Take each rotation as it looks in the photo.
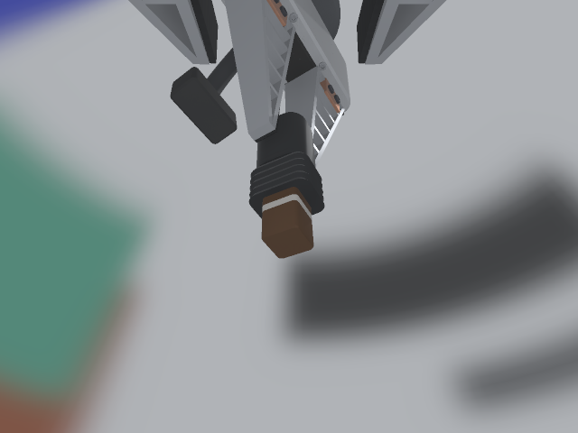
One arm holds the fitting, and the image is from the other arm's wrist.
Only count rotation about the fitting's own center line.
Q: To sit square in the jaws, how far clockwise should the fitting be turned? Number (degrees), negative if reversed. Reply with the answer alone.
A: -6
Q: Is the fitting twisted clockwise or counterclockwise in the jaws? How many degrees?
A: clockwise, 6°
